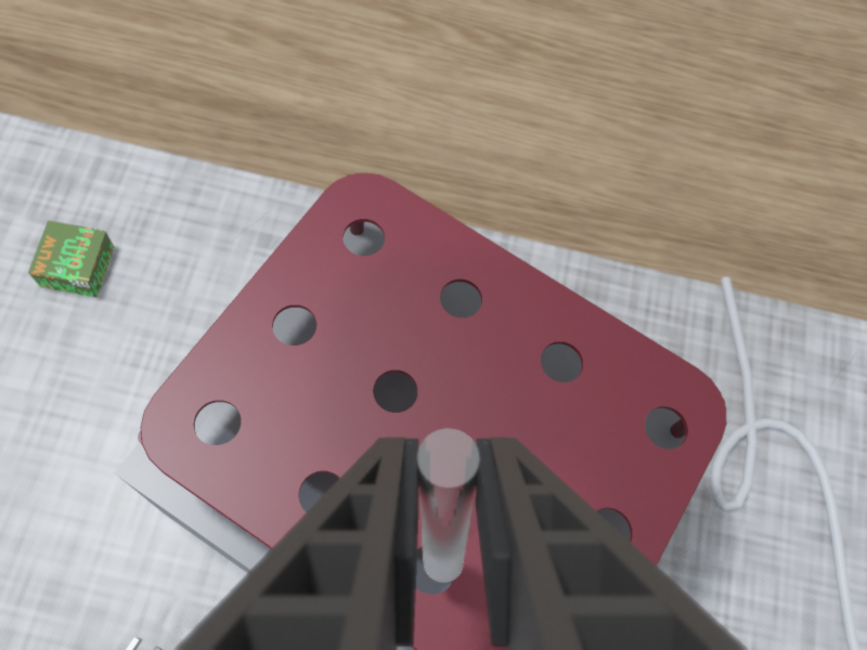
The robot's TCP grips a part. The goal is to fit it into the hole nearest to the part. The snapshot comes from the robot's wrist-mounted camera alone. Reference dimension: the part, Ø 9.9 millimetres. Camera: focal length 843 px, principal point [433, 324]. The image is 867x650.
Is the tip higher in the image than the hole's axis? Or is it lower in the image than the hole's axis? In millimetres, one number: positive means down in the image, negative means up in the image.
0.2
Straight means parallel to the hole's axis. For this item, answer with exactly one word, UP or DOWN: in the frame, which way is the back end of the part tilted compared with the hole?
UP
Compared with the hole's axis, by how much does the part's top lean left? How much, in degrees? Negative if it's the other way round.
5.4
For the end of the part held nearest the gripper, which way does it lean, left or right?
left
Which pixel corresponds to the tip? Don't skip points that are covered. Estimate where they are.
[443, 562]
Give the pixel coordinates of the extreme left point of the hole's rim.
[407, 568]
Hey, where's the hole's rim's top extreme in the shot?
[432, 544]
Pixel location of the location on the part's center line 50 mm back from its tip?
[446, 503]
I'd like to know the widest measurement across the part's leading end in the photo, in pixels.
38 px
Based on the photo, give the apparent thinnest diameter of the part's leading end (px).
37 px
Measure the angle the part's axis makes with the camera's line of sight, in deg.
12.2°
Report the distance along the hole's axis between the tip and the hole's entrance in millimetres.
Can't tell exactly from nearly end-on: probably 10 to 33 mm. A side view would help.
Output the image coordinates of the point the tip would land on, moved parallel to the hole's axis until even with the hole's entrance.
[436, 569]
